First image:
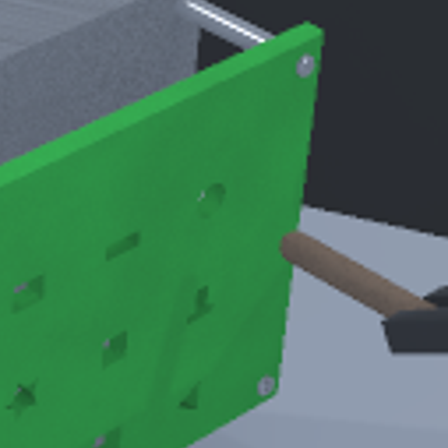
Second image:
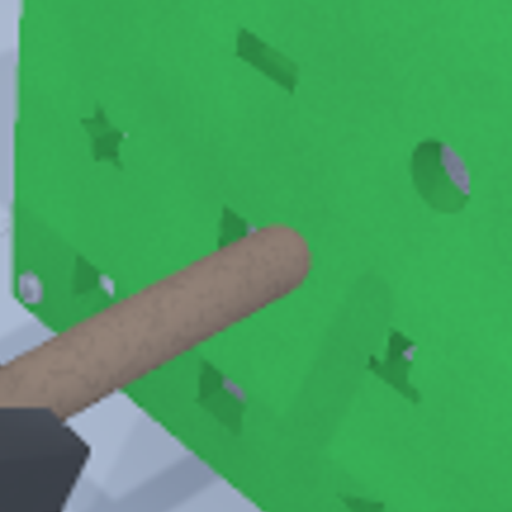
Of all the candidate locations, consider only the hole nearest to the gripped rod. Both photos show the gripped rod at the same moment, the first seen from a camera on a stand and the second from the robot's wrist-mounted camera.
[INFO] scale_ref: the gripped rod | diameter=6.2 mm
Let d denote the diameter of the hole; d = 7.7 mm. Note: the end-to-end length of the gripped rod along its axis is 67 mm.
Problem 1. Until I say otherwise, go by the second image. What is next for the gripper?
It's lined up and straight, so guide it straight in.
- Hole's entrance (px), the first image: [211, 200]
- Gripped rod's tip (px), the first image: [283, 240]
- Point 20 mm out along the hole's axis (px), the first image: [288, 243]
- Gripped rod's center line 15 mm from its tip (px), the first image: [343, 274]
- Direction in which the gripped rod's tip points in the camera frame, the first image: [-0.68, -0.47, 0.57]
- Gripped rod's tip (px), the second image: [299, 247]
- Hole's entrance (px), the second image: [439, 177]
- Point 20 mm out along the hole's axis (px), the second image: [291, 254]
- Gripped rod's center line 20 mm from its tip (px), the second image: [128, 340]
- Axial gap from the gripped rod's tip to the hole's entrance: 19 mm
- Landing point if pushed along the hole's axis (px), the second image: [439, 174]
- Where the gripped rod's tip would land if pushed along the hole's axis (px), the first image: [211, 199]
